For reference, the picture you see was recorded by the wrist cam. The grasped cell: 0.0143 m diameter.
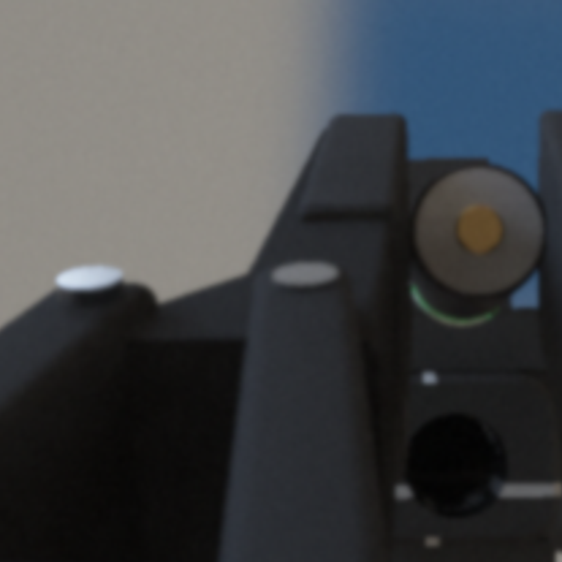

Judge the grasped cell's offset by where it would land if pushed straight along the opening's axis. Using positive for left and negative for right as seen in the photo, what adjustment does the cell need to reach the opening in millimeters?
+1 mm
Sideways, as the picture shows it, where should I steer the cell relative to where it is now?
Further left
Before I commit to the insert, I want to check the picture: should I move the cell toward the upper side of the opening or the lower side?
Move it toward the lower side in the picture.
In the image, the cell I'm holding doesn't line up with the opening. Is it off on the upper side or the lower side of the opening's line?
upper
